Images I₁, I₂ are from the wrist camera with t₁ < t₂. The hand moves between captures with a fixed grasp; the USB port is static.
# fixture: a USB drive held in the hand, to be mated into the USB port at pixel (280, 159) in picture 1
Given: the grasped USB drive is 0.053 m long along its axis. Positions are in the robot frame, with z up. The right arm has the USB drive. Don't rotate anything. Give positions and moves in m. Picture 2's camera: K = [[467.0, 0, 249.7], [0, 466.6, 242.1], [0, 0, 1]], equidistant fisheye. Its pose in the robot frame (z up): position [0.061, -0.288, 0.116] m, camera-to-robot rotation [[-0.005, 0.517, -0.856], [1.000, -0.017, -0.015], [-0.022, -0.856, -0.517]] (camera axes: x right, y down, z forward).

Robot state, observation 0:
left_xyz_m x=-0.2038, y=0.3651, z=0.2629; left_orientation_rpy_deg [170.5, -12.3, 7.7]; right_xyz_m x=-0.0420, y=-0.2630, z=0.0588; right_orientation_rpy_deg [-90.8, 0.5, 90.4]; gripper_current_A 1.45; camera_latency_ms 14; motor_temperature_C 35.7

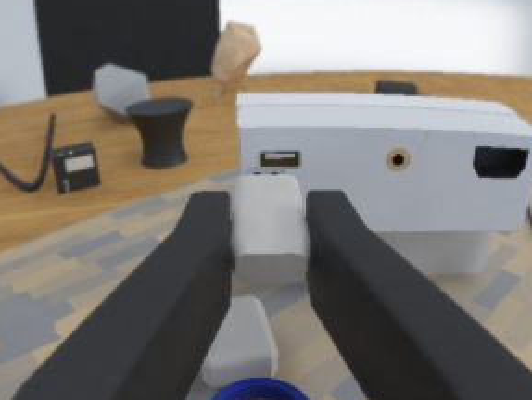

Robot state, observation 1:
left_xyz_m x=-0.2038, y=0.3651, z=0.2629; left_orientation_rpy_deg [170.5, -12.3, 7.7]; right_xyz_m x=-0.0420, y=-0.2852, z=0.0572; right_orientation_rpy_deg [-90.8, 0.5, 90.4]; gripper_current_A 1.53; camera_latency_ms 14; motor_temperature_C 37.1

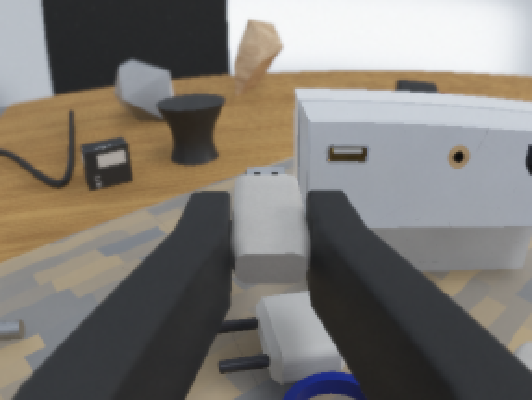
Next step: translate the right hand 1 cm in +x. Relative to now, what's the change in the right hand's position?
x=0.0100, y=0.0000, z=0.0000
